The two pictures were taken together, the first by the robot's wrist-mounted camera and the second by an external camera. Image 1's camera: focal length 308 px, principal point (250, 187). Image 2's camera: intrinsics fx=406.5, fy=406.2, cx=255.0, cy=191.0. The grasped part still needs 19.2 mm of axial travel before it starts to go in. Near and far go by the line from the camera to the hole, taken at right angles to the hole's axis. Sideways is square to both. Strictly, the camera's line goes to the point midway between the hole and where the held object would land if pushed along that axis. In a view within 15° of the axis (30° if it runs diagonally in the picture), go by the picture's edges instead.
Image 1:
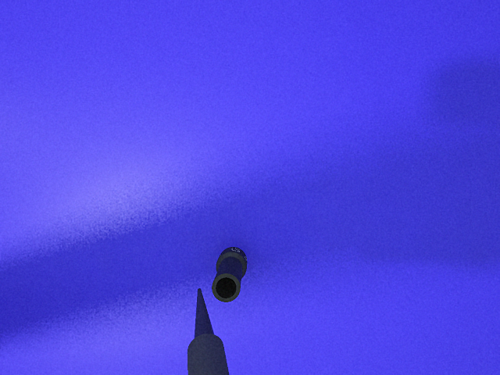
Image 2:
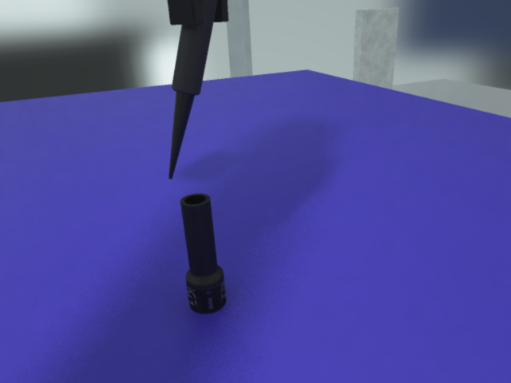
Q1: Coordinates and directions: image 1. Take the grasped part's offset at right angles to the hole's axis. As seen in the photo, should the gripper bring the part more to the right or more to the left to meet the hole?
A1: It should bring it more to the right.
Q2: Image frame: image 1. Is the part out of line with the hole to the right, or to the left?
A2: left
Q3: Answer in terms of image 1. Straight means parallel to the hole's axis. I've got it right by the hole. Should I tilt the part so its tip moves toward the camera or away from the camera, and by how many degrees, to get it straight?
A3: Tip away from the camera, 7°
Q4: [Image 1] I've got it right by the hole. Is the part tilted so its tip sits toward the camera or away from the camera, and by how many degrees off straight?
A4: Tip toward the camera, 7°
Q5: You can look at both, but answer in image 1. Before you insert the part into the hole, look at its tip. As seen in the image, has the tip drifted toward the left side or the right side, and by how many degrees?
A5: The left side, 16 degrees
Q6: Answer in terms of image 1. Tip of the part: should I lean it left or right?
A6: Right.
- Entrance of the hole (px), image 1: (226, 287)
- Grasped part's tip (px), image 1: (199, 289)
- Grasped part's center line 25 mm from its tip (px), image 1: (201, 314)
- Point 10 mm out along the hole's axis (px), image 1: (224, 292)
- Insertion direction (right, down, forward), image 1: [0.00, 0.02, 1.00]
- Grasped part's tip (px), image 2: (170, 178)
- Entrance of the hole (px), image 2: (195, 199)
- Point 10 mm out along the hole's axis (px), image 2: (193, 184)
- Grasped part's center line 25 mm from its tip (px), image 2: (177, 137)
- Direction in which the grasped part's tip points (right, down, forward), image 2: [-0.23, 0.92, 0.31]
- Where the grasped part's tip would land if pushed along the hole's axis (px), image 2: (174, 207)
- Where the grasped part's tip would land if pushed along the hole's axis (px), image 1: (204, 280)
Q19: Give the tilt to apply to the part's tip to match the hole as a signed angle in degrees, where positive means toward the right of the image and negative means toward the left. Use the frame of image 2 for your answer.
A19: +17°
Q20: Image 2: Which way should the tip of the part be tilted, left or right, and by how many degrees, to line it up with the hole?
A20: Right, 17 degrees
